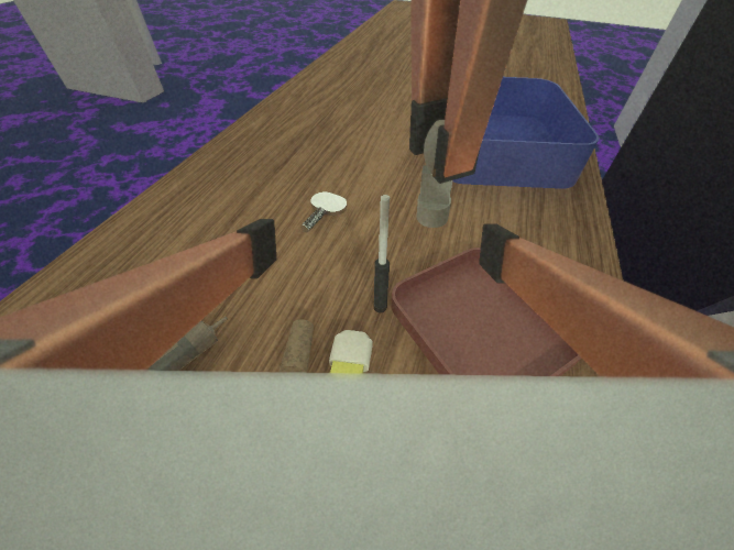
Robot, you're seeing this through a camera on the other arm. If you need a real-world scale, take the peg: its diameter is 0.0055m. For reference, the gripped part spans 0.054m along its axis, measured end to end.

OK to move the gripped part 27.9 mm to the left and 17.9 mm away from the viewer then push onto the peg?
No. Swing the gripped part's back end 2° to the right and 2° away from the viewer, pivoting on its bottom. Then make that move, and slide it straight on.
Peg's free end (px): [385, 196]
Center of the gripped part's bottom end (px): [432, 217]
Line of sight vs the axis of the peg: 53°
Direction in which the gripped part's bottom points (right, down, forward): [0.01, 0.65, 0.76]
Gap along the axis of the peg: 2.4 mm
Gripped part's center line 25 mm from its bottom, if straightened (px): [439, 178]
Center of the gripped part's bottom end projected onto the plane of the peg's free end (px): [431, 220]
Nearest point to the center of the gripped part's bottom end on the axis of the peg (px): [385, 192]
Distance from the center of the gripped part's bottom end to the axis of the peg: 33.1 mm
